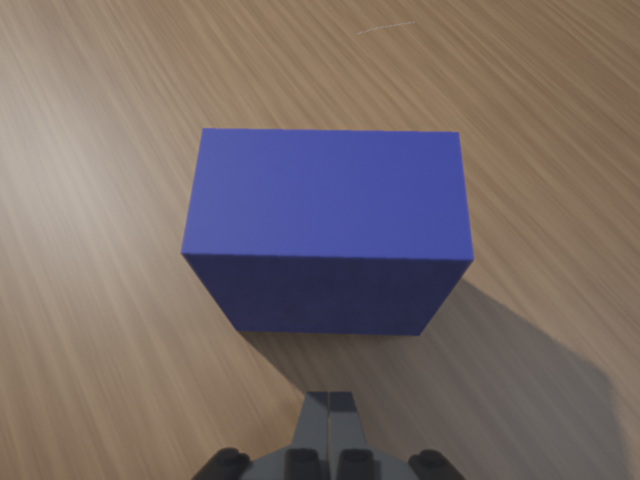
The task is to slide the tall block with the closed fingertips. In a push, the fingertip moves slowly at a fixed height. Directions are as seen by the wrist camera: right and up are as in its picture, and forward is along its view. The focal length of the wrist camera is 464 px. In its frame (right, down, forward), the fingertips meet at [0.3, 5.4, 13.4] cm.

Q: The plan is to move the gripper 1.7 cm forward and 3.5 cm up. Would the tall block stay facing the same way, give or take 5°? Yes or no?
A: Yes

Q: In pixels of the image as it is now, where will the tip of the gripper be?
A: [328, 297]

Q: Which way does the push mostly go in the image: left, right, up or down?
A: up

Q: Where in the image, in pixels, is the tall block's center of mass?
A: [328, 248]

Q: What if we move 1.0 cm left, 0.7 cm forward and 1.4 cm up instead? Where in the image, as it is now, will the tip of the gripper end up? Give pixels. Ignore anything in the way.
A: [295, 371]

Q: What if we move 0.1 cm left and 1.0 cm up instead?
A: [326, 390]
